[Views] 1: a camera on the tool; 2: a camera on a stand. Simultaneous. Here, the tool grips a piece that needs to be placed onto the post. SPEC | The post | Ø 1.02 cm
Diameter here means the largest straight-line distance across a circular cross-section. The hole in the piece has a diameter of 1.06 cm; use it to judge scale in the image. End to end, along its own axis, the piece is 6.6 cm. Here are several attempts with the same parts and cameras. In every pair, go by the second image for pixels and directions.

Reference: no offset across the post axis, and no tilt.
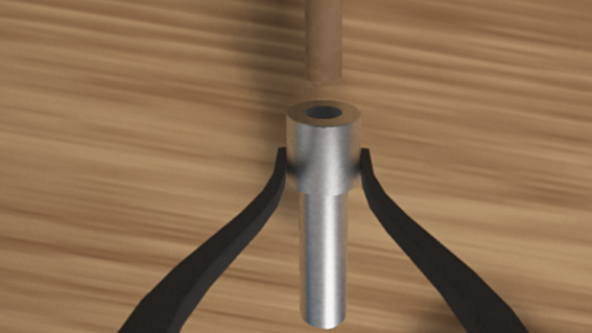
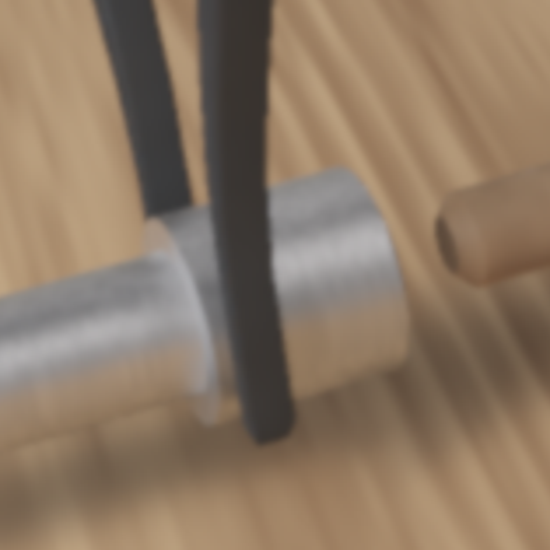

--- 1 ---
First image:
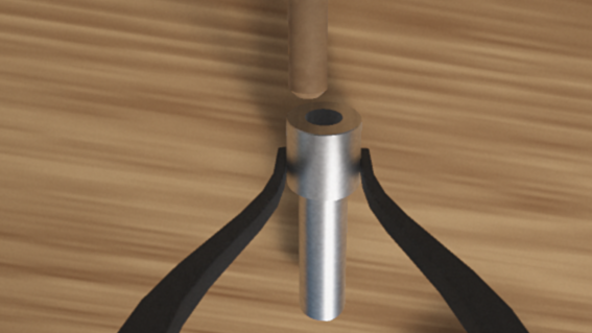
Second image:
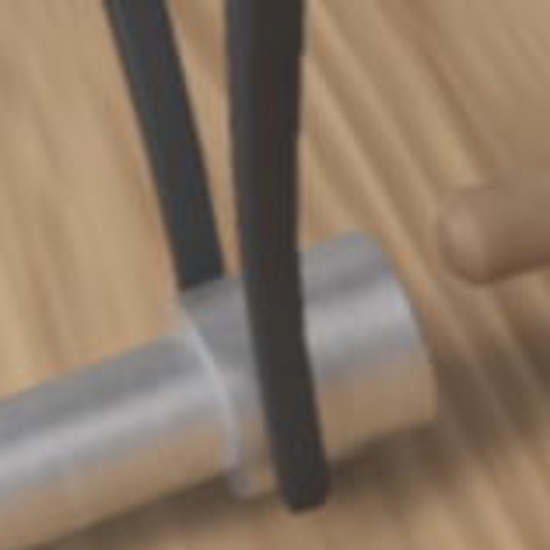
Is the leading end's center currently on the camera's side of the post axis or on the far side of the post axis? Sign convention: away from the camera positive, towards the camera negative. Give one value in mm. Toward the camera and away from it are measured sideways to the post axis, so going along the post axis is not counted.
-1.5

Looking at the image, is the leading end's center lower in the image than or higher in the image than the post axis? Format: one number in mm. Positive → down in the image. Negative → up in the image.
6.3

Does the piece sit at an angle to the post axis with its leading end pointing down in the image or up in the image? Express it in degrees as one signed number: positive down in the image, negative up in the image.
-5

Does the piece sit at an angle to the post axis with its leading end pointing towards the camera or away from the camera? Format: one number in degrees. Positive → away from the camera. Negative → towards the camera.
-3
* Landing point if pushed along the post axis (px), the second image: (468, 304)
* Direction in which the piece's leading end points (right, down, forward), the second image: [0.90, -0.35, 0.27]

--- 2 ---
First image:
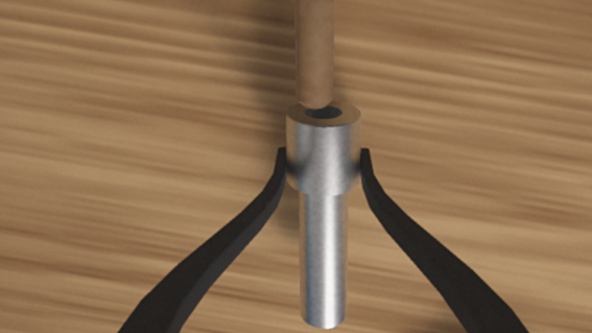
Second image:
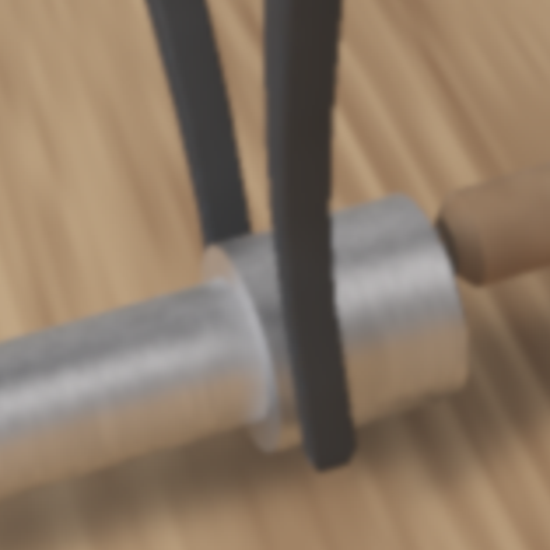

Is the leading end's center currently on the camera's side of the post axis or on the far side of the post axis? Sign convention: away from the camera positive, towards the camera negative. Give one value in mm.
-0.4

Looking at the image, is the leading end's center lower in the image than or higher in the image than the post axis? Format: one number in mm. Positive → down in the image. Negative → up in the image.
4.2

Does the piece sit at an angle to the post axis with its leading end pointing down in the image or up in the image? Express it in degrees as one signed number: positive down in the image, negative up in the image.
0

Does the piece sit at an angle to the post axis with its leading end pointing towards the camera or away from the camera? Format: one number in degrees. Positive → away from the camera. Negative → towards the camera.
0
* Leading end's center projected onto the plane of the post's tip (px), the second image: (459, 284)
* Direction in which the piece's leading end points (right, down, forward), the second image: [0.91, -0.27, 0.32]
